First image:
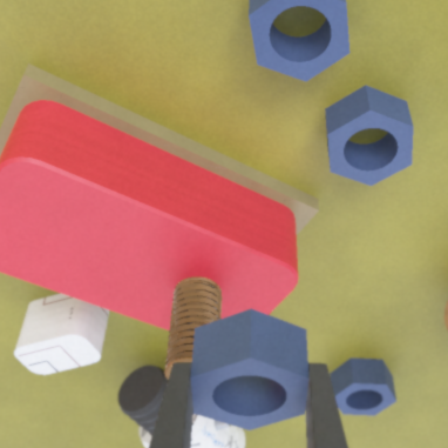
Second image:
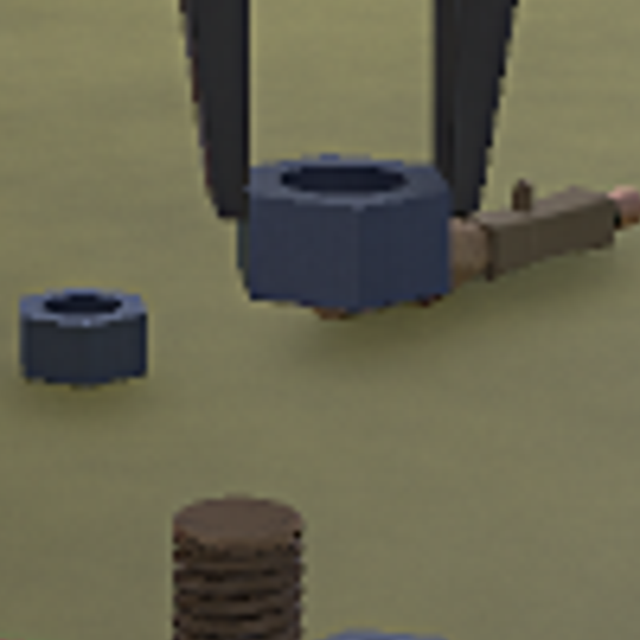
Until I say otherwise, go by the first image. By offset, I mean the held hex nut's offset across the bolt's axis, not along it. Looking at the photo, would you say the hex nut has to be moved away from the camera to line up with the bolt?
Yes
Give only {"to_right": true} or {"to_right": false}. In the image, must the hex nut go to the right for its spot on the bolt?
{"to_right": false}
